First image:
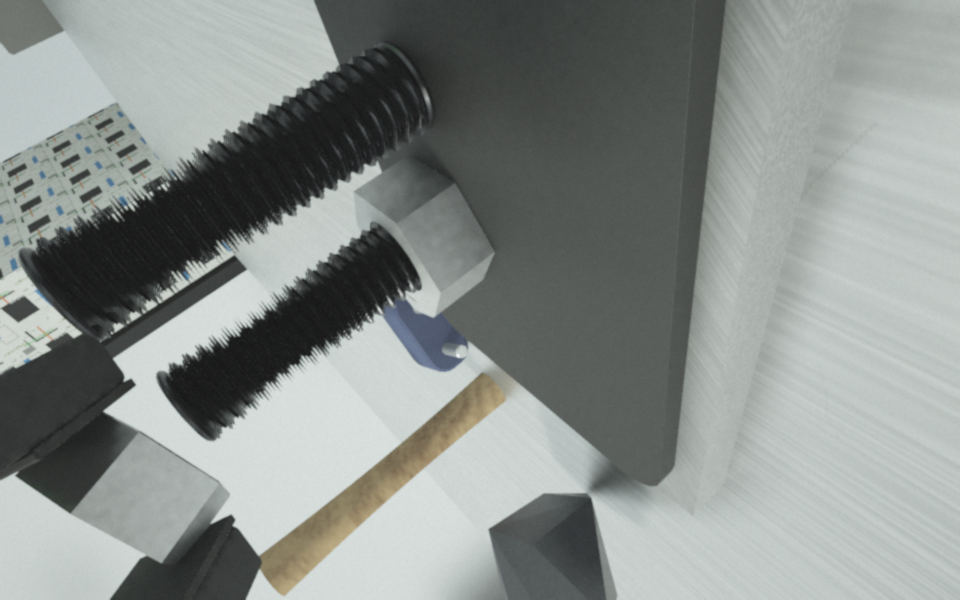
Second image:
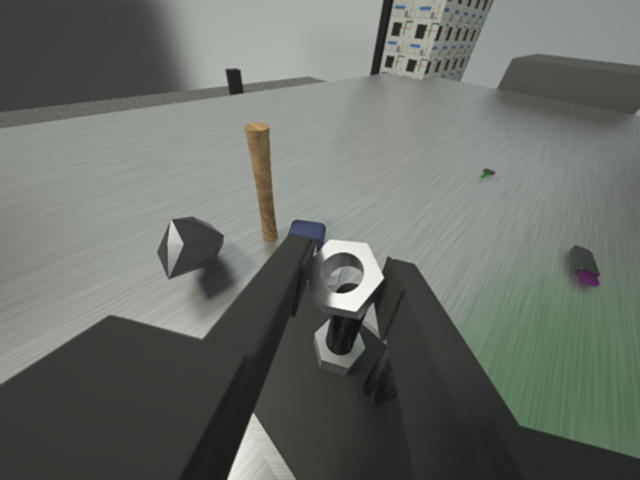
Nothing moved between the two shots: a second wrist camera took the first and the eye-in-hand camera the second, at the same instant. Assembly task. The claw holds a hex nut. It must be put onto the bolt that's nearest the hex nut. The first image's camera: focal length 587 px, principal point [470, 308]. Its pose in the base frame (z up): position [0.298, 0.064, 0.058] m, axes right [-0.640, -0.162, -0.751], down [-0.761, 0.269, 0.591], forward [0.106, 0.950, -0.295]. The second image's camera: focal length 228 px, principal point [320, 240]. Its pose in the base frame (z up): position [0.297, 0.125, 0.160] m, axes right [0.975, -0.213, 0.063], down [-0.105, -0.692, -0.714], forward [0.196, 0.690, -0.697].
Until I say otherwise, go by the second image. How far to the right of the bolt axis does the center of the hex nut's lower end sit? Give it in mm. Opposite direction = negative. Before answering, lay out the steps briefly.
Leading end at [346, 284], bolt at [352, 296]
Gap along the axis ≈ 7.0 mm
Pushed straight on, it lands at [344, 293]
Its miss has a component of 9.0 px to the left
Scale that way ≈ 2.35 px/mm
Offset = 9.0 / 2.35 = 3.8 mm
=> -3.8
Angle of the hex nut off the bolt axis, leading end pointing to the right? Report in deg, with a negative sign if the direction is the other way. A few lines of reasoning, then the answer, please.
Leading end at [346, 284]
10 mm back along its center line: [343, 275]
If it were straight, that would be at [350, 269]
The difference has a component of 5.3 px to the left
At about 2.66 px/mm, that's 5.3 / 2.66 = 2.0 mm
Its rear end leans asin(2.0 / 10) = 12° that way, so its leading end points to the right
=> 12
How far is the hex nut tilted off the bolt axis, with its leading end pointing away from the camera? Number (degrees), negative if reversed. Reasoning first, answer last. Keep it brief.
Leading end at [346, 284]
10 mm back along its center line: [343, 275]
If it were straight, that would be at [350, 269]
The difference has a component of 6.7 px nearer to the camera
At about 2.06 px/mm, that's 6.7 / 2.06 = 3.3 mm
Its rear end leans asin(3.3 / 10) = 19° that way, so its leading end points further from the camera
=> 19
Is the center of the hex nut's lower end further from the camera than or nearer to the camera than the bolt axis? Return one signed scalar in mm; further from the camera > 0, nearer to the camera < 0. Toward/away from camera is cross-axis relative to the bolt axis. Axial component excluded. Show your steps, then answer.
The second image: leading end at [346, 284], bolt at [352, 296]
The first image: leading end at [162, 450], bolt at [184, 408]
Let g be the gap along the axis, d the offset away from the second image's camera, and s the offset to the right in the second image
s ≈ -3.8 mm
In the second image it looks 3.9 mm out along the axis: 0.55 g + 0.83 d + 0.03 s = 3.9
In the first image it looks 6.8 mm out along the axis: 0.99 g - 0.15 d + 0.04 s = 6.8
Solving: g = 7.0 mm, d = 0.2 mm
=> 0.2
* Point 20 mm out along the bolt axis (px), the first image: [74, 487]
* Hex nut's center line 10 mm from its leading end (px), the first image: [119, 503]
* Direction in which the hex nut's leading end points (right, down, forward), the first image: [0.45, -0.76, 0.48]
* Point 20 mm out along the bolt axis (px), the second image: [361, 267]
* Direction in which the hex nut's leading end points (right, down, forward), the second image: [0.23, 0.50, 0.83]
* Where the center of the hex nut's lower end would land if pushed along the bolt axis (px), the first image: [198, 424]
